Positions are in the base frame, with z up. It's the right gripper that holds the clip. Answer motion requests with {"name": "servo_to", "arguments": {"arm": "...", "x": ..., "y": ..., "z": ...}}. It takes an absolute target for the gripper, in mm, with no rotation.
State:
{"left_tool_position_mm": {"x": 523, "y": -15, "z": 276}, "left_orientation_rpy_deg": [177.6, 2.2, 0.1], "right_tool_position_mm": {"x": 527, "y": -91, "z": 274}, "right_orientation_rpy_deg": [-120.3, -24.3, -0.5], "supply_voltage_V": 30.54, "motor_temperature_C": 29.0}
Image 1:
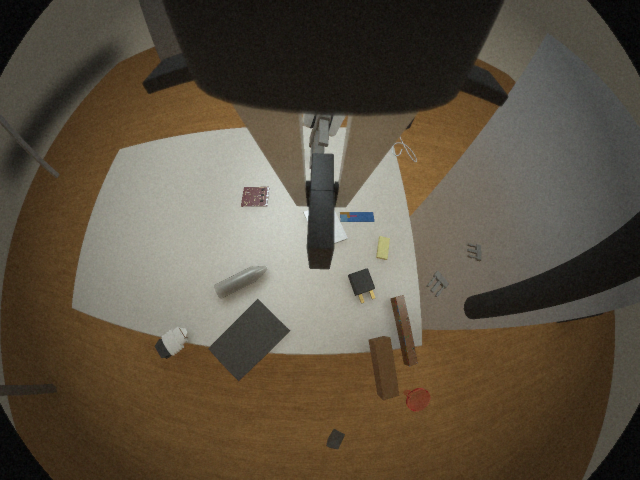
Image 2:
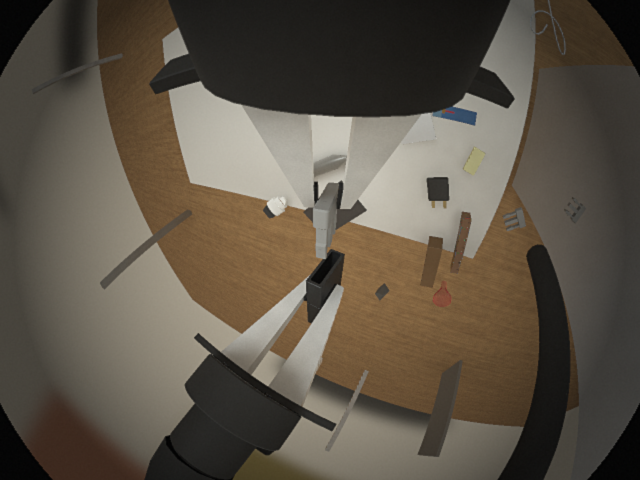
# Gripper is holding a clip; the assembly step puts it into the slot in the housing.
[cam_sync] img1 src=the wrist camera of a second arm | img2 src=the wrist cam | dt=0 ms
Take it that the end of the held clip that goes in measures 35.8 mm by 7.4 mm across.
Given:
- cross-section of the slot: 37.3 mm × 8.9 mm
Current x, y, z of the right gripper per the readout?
{"x": 527, "y": -91, "z": 274}
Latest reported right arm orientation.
[-120.3, -24.3, -0.5]
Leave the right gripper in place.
{"name": "servo_to", "arguments": {"arm": "right", "x": 527, "y": -91, "z": 274}}
